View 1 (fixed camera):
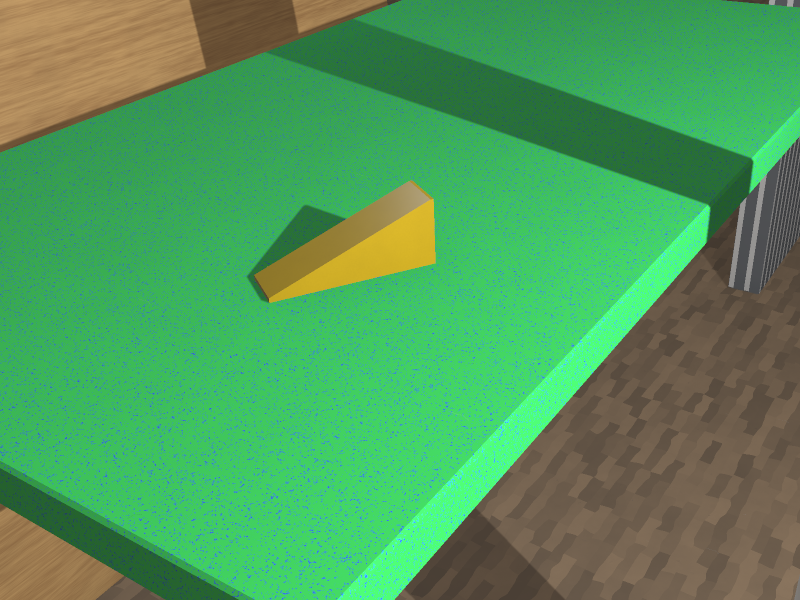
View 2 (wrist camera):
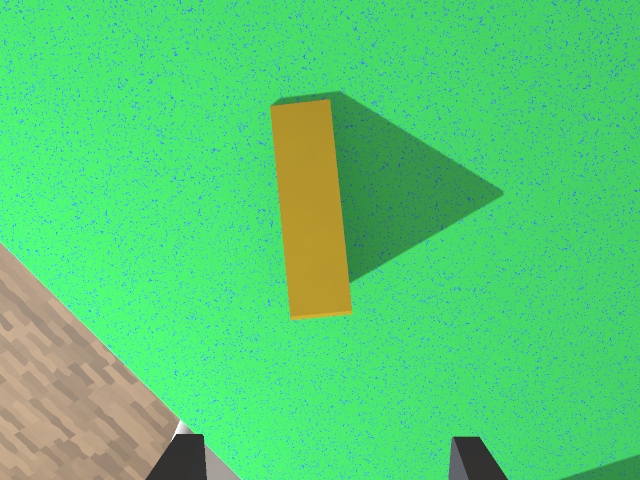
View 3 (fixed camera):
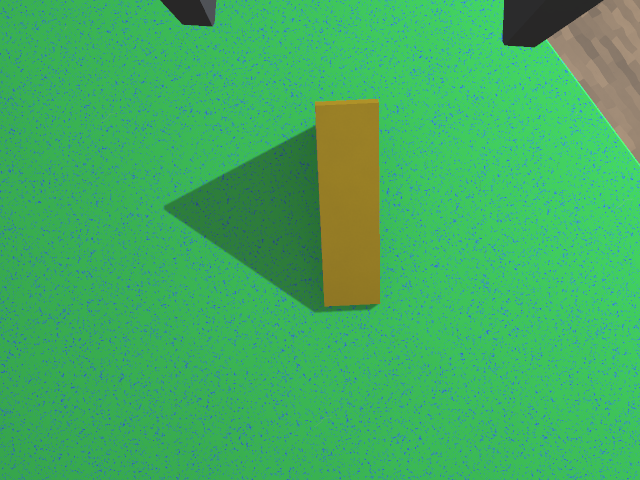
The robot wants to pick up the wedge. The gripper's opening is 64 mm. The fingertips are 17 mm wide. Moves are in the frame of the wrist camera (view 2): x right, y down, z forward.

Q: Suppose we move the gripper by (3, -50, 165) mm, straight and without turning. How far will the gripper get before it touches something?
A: All the way
